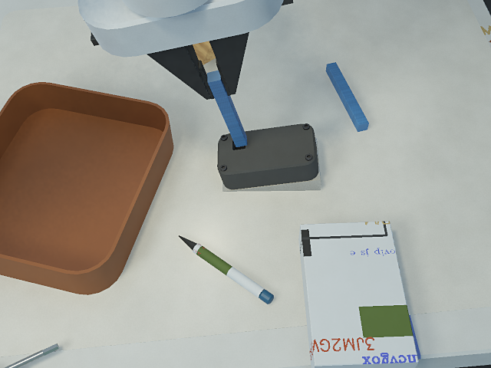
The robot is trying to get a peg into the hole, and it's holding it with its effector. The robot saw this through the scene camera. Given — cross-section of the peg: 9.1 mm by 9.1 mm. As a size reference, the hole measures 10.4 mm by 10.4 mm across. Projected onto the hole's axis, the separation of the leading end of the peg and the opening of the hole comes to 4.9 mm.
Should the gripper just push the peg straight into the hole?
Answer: No. Tilt the peg's back end 3 degrees to the right and 2 degrees further from the camera, pivoting on its tip. Twist it 4 degrees clockwise, as seen from its back end. Move the peg 2 mm to the left and 2 mm further from the camera. Then push it straight in.

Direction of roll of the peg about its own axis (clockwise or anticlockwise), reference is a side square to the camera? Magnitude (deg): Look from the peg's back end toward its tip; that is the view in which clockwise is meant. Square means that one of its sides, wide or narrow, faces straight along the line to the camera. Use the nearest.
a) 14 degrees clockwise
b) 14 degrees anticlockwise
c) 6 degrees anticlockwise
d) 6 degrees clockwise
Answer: a
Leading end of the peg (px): [241, 141]
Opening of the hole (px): [239, 144]
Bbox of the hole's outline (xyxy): [232, 138, 245, 150]
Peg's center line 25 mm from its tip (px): [233, 122]
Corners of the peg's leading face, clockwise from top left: [235, 138], [246, 135], [247, 145], [236, 147]
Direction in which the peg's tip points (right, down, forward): [0.24, 0.52, 0.82]
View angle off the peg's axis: 39 degrees
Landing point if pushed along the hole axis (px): [242, 145]
